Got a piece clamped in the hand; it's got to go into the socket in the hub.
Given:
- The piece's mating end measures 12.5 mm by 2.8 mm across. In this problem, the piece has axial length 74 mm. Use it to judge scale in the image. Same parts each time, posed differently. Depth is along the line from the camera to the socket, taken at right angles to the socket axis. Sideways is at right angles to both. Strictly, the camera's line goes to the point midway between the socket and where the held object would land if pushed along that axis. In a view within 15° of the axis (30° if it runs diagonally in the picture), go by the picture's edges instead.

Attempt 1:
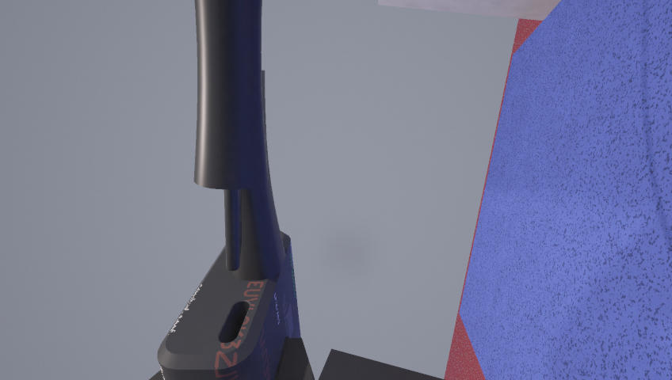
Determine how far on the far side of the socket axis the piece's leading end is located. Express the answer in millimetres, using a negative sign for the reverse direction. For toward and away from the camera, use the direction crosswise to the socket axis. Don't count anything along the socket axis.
1

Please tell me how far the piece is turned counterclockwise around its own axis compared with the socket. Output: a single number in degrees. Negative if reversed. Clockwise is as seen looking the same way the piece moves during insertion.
14
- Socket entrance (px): (234, 319)
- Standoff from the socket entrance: 16 mm

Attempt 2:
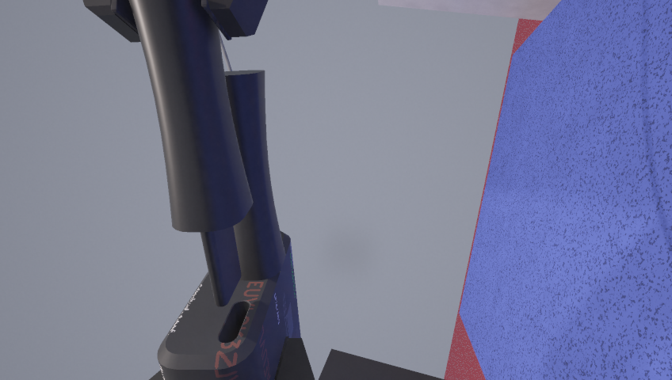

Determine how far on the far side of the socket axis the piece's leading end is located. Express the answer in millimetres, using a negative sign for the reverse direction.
0

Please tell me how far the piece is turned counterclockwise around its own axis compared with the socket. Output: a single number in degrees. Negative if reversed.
0

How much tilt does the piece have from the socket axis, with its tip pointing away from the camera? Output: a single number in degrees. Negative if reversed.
0
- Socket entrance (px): (234, 319)
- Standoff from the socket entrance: 9 mm

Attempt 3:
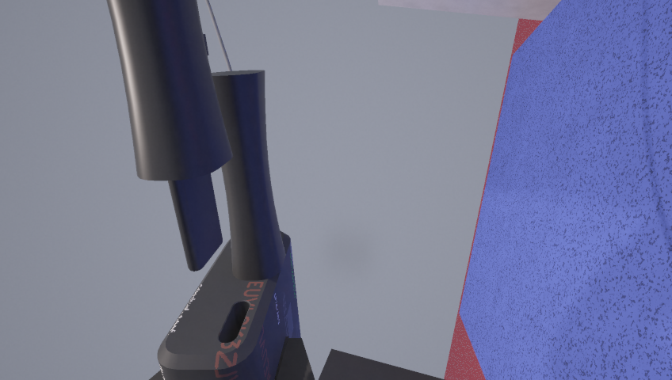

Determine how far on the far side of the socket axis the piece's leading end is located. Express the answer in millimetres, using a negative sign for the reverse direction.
-3

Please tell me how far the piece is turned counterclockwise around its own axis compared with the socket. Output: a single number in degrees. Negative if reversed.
-3

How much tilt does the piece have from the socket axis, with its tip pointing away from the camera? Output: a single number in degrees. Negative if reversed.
0
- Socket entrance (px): (234, 319)
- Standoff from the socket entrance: 21 mm

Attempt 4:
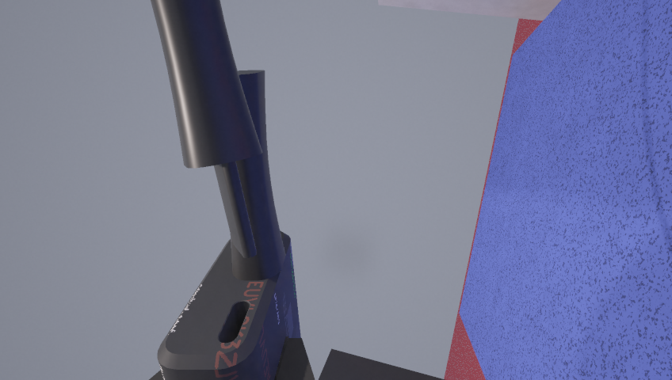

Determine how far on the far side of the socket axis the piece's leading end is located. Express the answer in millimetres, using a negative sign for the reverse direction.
-3

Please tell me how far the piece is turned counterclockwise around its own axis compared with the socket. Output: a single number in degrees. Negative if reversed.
32

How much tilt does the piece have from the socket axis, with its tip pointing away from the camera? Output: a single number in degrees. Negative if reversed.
-9
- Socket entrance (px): (234, 319)
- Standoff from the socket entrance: 20 mm

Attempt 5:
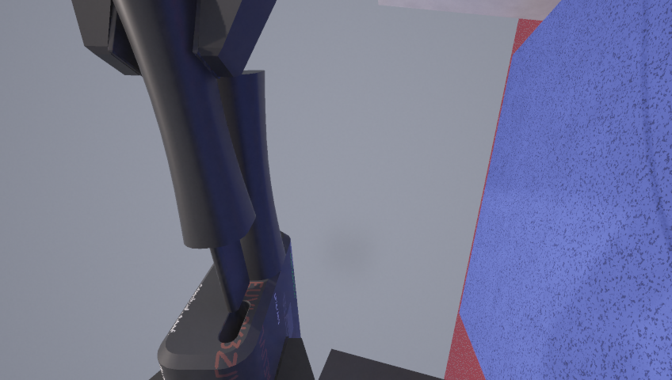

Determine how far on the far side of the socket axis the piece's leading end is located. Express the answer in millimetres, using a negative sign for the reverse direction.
5

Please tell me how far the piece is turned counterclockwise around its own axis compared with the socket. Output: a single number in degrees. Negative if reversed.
0

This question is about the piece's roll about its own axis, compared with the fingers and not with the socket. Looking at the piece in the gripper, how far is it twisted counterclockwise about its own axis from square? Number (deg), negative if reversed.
0

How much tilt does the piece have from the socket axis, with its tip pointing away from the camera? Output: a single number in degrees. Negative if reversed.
0
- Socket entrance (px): (234, 319)
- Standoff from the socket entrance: 3 mm

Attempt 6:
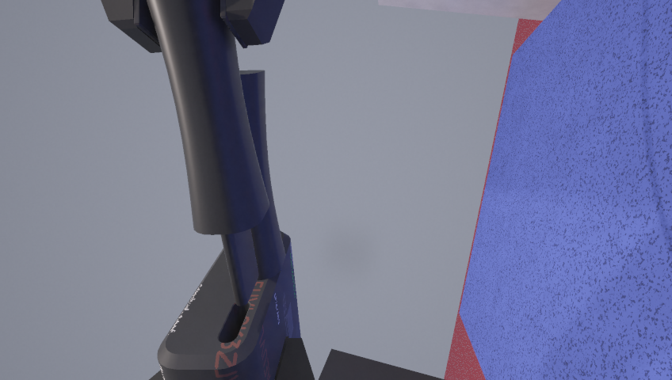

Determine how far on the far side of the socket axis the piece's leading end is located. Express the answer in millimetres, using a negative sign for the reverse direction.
1

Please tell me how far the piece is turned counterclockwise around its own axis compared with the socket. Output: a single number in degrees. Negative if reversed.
0
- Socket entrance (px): (234, 319)
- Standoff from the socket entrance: 7 mm

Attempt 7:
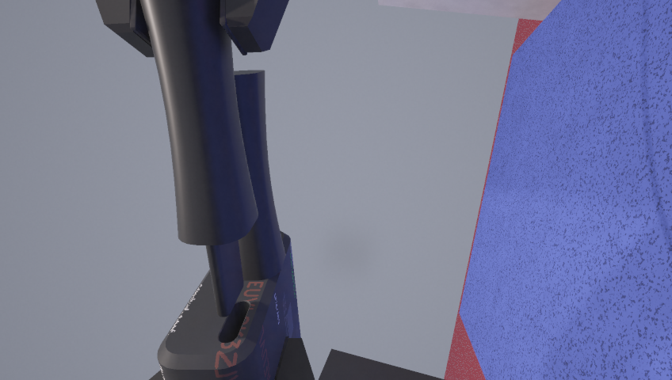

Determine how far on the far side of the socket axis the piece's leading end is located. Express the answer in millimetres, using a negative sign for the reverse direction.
0

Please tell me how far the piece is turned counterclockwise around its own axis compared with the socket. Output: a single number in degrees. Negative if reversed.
-1

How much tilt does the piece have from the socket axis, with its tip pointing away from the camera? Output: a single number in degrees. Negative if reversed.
1
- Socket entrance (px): (234, 319)
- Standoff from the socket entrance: 6 mm

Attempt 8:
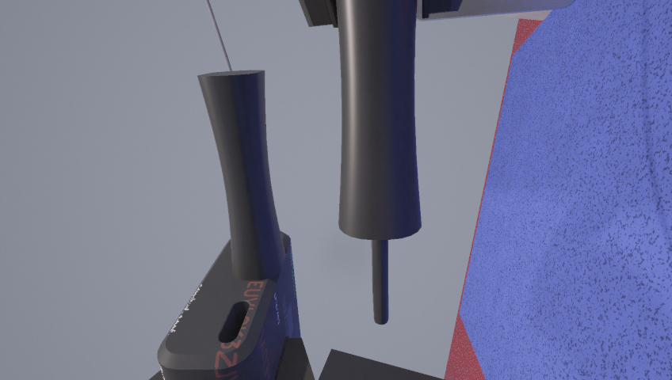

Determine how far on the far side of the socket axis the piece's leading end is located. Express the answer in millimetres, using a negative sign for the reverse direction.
-15

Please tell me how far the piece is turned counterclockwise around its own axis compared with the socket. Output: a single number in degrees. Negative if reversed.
-1

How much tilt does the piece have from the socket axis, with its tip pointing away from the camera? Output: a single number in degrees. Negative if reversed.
0
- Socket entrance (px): (234, 319)
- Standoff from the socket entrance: 11 mm
